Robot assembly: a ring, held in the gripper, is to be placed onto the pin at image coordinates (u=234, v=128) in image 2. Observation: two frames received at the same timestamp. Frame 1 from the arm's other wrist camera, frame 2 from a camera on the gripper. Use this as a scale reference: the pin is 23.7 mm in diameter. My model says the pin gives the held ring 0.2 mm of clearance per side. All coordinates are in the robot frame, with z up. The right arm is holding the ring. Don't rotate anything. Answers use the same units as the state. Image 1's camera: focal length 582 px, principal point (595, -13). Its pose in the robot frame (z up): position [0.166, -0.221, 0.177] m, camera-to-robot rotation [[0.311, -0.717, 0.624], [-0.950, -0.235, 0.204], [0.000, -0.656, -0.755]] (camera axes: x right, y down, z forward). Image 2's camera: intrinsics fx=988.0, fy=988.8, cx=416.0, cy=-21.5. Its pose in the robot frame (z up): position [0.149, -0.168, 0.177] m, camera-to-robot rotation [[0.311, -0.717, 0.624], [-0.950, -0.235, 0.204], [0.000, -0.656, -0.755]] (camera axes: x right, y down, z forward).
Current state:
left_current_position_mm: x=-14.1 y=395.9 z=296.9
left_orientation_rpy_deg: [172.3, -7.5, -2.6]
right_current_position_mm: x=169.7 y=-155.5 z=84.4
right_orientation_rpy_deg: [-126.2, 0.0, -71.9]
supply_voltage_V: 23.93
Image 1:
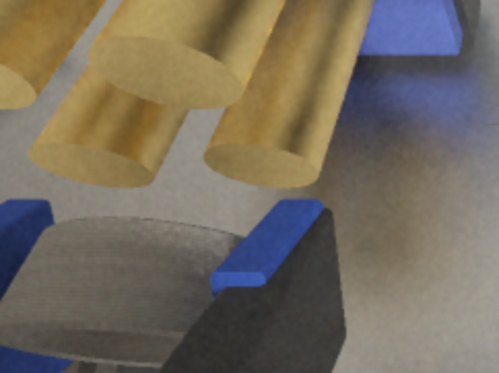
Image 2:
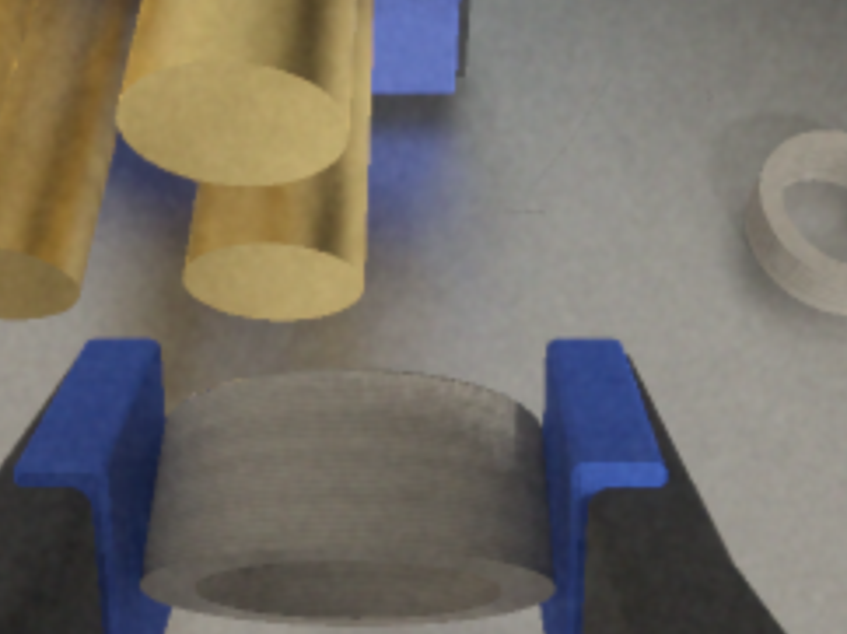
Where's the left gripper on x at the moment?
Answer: -14.1
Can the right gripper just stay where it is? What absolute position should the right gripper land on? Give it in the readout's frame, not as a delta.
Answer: x=169.7 y=-155.5 z=84.4
